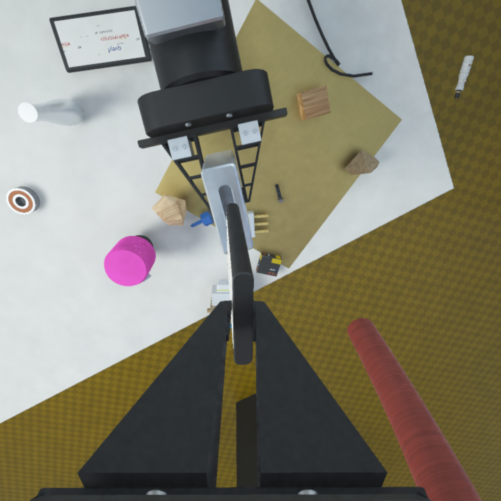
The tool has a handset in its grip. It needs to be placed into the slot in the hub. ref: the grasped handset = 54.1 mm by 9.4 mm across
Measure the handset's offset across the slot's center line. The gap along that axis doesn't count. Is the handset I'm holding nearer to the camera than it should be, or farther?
It's farther than it should be.
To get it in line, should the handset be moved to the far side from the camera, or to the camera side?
To the camera side, 5 mm.
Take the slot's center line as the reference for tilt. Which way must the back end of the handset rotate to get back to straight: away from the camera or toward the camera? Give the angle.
Away from the camera, 2°
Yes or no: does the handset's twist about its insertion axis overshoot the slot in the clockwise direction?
Yes
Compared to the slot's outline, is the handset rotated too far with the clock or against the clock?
with
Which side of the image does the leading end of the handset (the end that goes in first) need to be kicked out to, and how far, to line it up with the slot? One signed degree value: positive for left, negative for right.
-2°
